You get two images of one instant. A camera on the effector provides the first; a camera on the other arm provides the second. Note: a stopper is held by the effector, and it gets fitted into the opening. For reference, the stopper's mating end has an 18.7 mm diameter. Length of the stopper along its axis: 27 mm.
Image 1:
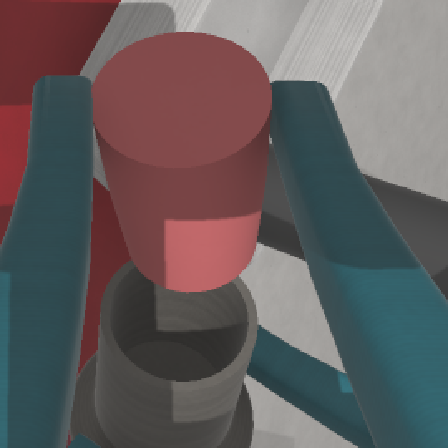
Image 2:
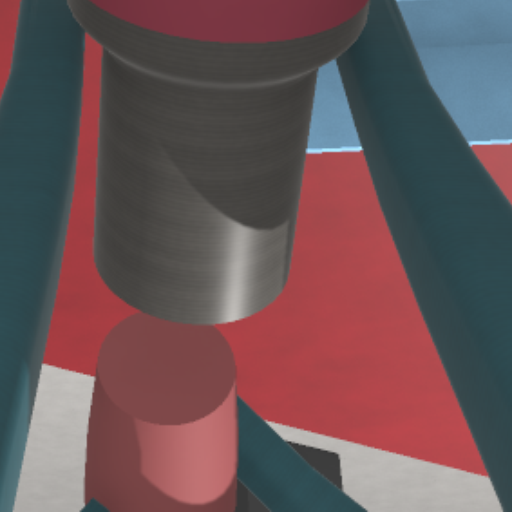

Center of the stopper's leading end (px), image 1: (191, 236)
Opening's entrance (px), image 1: (178, 316)
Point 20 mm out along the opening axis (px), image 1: (192, 239)
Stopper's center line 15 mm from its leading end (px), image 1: (185, 162)
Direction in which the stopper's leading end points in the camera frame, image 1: [0.12, 0.67, 0.73]
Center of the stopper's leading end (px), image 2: (166, 364)
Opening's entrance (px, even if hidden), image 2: (191, 254)
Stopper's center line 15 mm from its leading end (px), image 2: (162, 439)
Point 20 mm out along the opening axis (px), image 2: (178, 386)
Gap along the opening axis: 17.5 mm
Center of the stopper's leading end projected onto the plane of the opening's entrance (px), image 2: (176, 247)
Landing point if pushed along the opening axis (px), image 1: (179, 303)
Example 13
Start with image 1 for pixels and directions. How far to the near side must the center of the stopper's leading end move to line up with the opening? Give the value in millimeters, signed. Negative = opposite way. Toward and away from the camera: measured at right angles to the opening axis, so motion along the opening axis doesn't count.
1.9
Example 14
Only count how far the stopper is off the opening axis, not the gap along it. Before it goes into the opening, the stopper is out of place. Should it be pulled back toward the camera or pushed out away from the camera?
Pulled back
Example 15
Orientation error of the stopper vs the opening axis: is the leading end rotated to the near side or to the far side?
Near side
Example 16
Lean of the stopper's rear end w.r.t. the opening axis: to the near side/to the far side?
Far side
